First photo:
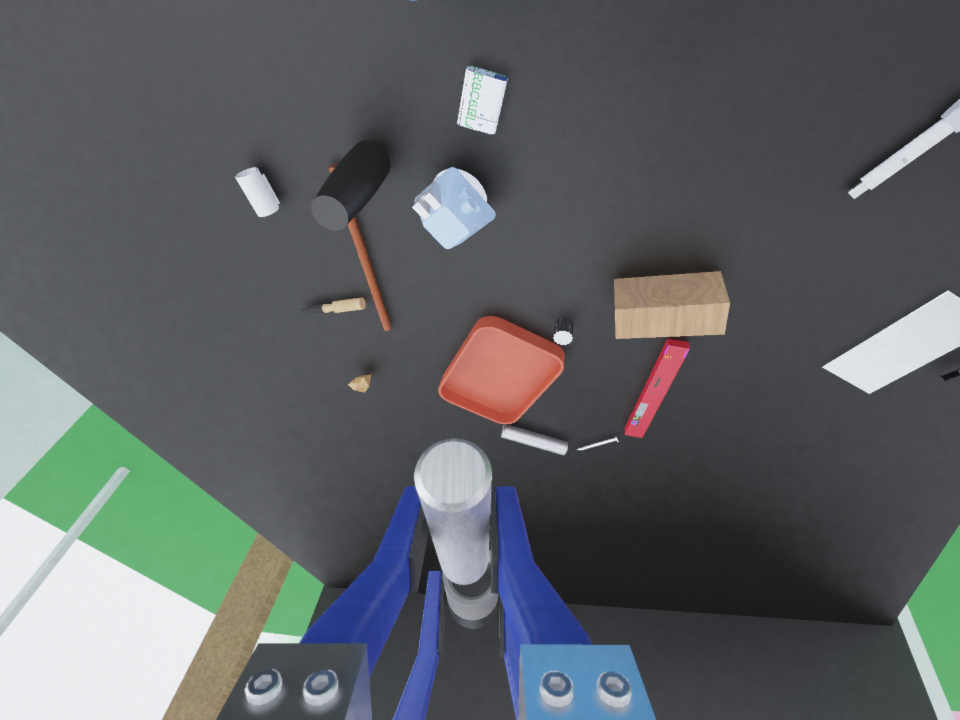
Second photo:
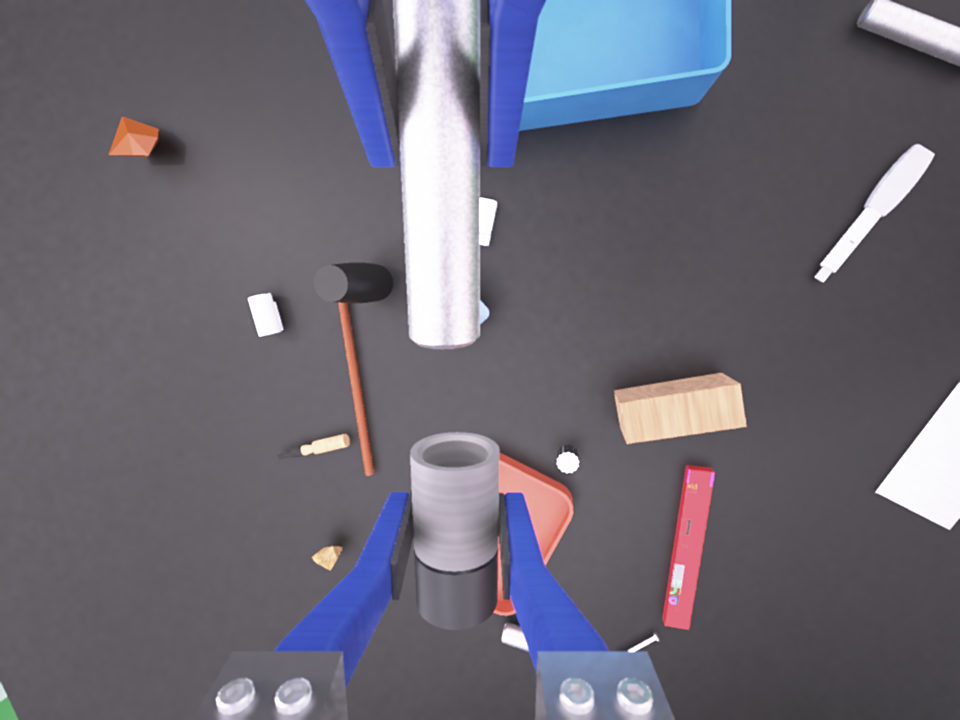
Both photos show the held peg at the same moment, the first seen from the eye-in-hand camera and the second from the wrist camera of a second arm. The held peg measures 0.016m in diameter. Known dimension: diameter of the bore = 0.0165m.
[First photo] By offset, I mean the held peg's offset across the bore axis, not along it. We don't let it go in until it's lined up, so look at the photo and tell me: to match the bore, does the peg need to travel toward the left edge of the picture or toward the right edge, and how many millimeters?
Toward the right edge, 1.8 mm
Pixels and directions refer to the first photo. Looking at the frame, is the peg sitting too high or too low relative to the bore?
Too low
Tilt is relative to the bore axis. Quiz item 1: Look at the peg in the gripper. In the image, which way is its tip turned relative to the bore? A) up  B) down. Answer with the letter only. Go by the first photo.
A
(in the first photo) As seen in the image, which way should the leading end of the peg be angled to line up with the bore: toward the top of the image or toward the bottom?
bottom
